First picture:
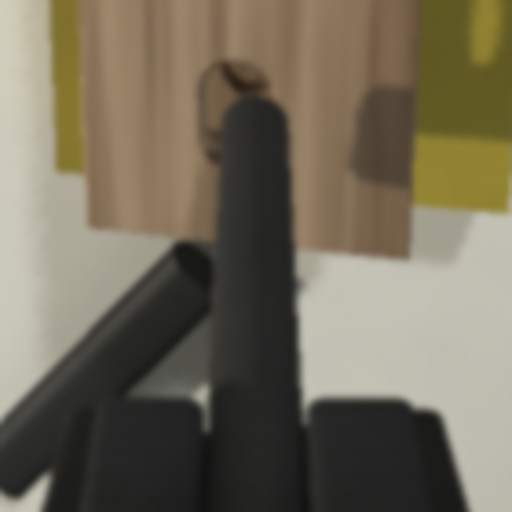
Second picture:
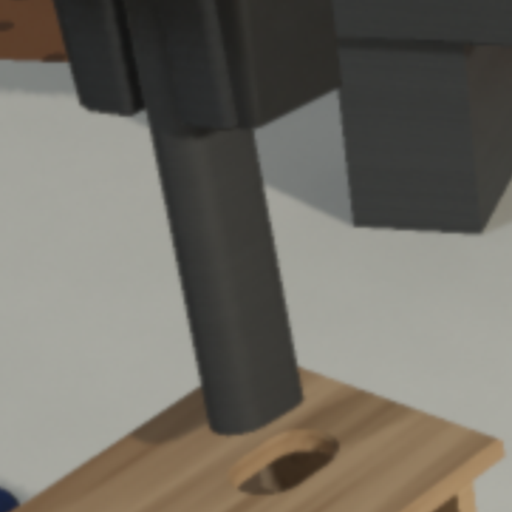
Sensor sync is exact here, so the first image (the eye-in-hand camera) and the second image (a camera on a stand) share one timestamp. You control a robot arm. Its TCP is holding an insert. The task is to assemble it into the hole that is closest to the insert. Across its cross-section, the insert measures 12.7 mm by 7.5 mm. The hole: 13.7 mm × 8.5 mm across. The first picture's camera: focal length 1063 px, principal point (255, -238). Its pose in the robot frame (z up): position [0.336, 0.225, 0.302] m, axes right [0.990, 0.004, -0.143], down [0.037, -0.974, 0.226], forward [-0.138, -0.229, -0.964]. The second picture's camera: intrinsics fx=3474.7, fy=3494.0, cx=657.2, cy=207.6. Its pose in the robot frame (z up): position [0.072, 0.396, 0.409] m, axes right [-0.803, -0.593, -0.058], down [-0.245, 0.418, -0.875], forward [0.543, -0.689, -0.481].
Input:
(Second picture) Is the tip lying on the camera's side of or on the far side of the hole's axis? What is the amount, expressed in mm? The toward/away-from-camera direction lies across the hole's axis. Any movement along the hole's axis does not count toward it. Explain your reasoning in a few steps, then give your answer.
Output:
The second picture: tip at (256, 412), hole at (284, 461)
The first picture: tip at (255, 145), hole at (237, 117)
Let g be the gap along the axis, d the offset away from the second picture's camera, and s the offset to the right in the second picture
s ≈ -2.4 mm
In the second picture it looks 6.0 mm out along the axis: 0.85 g + 0.53 d = 6.0
In the first picture it looks 2.8 mm across the axis (right is positive): 0.87 d - 0.49 s = 2.8
Solving: g = 5.9 mm, d = 1.9 mm
So: Far side, 1.9 mm

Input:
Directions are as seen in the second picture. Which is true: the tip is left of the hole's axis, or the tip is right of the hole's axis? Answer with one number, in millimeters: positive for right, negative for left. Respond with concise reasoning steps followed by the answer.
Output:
Tip at (256, 412), hole at (284, 461)
Gap along the axis ≈ 6.0 mm
Pushed straight in, it lands at (262, 456)
Its miss has a component of 20.7 px left
Scale that way ≈ 8.66 px/mm
Offset = 20.7 / 8.66 = 2.4 mm
So: -2.4

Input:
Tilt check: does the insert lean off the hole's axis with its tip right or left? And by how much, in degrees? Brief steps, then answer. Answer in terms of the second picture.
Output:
Tip at (256, 412)
30 mm back along its center line: (209, 170)
If it were straight, that would be at (226, 183)
The difference has a component of 14.6 px left
At about 8.99 px/mm, that's 14.6 / 8.99 = 1.6 mm
Its tail end leans asin(1.6 / 30) = 3° that way, so its tip points right
So: Right, 3°

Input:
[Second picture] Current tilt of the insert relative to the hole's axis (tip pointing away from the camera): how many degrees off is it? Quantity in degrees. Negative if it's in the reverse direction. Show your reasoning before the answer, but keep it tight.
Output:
If it were straight, the insert would be seen about 59° from end-on
It's seen about 67° from end-on
Its tail end leans 67 - 59 = 8° away from the camera, so its tip points towards the camera
So: -8
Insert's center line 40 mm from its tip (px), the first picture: (255, 485)
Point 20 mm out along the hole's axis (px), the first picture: (204, 228)
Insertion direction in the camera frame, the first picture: [0.14, -0.23, 0.96]
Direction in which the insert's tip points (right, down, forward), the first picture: [0.00, -0.29, 0.96]
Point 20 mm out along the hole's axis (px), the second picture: (264, 312)
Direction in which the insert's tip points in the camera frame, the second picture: [0.14, 0.93, 0.35]
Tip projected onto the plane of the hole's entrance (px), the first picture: (262, 115)

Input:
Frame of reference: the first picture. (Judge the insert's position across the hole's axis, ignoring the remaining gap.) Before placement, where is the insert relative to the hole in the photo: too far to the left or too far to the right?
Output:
It's too far to the right.

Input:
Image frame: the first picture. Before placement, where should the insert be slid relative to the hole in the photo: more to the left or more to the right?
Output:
It should be slid more to the left.
